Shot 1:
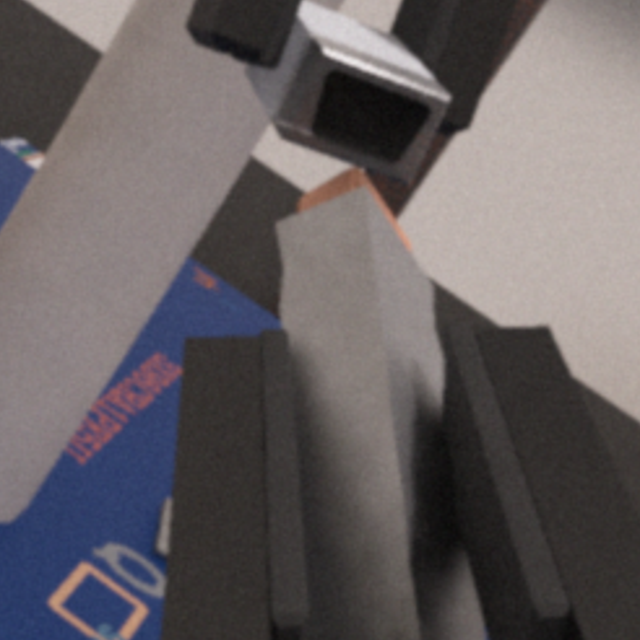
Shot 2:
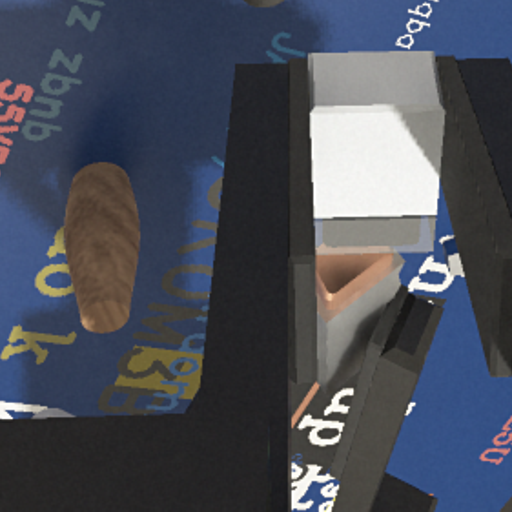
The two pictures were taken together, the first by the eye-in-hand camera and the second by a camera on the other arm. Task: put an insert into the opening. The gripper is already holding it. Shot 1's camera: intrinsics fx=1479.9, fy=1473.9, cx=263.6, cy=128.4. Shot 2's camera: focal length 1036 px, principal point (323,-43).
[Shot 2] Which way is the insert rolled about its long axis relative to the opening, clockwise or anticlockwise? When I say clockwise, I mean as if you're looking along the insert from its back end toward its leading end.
clockwise
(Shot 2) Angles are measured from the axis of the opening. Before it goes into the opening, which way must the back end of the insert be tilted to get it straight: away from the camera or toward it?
The back end must be tilted 21.0° toward the camera.
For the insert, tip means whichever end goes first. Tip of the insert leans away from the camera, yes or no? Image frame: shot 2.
No
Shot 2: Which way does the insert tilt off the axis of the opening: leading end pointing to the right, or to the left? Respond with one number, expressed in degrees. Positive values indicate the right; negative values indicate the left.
1.0
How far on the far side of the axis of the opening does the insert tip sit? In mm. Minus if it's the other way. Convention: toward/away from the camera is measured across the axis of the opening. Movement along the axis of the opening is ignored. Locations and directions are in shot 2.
5.9
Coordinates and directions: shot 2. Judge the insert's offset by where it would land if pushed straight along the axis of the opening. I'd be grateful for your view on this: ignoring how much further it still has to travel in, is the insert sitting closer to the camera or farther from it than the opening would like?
farther
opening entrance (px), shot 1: (367,119)
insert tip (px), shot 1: (351,214)
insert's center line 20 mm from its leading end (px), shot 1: (369,377)
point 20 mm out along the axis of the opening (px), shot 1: (420,193)
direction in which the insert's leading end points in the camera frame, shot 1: [-0.03, -0.63, 0.78]
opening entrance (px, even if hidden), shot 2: (369,222)
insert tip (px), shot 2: (347,254)
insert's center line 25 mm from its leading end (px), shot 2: (344,307)
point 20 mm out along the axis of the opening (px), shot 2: (365,322)
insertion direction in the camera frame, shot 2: [0.00, -0.83, -0.56]
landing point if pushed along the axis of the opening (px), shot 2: (348,187)
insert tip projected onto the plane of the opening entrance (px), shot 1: (322,165)
